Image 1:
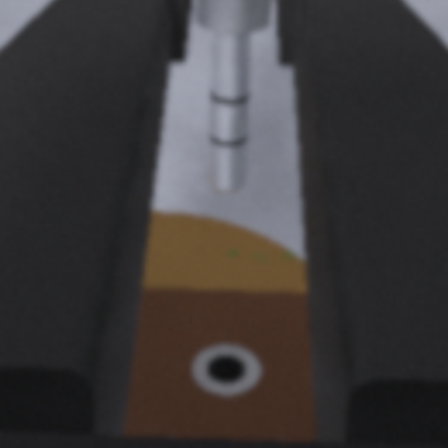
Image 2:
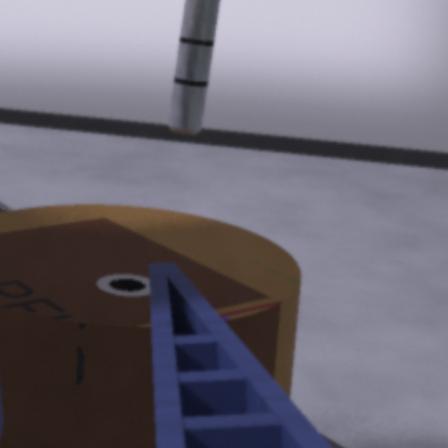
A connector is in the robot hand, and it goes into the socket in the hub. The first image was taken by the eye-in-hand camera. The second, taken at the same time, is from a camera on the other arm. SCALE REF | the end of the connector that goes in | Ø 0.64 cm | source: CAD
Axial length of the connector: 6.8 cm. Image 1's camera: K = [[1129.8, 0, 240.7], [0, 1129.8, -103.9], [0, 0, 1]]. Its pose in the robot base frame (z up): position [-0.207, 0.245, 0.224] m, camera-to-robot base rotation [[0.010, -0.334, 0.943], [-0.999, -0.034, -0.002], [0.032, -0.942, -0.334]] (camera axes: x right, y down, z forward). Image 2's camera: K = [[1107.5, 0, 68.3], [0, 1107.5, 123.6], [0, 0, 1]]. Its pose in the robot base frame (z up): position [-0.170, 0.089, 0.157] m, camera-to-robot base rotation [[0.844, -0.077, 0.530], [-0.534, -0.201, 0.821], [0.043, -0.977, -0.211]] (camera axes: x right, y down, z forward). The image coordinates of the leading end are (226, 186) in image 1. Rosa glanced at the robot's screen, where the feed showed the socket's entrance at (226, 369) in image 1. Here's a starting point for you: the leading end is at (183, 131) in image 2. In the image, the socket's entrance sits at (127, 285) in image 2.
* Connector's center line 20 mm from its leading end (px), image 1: (230, 77)
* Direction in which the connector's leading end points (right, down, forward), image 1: [-0.04, 0.97, 0.25]
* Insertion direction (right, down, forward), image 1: [-0.03, 0.94, 0.33]
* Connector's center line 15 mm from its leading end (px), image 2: (195, 51)
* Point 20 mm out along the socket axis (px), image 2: (133, 180)
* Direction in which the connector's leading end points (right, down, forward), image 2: [-0.12, 0.98, 0.17]
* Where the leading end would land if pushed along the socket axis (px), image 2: (174, 273)
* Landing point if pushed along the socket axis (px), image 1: (222, 320)
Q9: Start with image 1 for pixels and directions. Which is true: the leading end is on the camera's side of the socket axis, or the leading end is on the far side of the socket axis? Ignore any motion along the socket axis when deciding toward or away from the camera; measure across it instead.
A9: Far side
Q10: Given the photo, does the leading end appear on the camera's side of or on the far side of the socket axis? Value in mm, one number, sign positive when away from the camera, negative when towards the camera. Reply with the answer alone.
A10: 12
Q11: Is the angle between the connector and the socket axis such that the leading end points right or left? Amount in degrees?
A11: 0°
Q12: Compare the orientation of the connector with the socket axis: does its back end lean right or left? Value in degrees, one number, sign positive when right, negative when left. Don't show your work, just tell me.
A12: 0
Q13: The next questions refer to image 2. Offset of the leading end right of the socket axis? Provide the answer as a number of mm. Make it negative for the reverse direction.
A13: 9
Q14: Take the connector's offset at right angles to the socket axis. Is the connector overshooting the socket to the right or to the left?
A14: right
